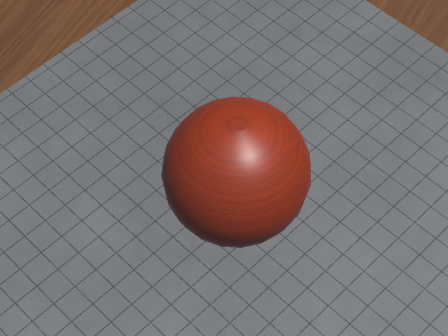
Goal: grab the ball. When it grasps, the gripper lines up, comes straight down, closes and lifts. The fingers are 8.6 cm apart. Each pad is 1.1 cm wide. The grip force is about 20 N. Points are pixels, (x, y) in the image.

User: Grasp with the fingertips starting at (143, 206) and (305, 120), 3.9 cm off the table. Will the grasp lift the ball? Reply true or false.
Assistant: true
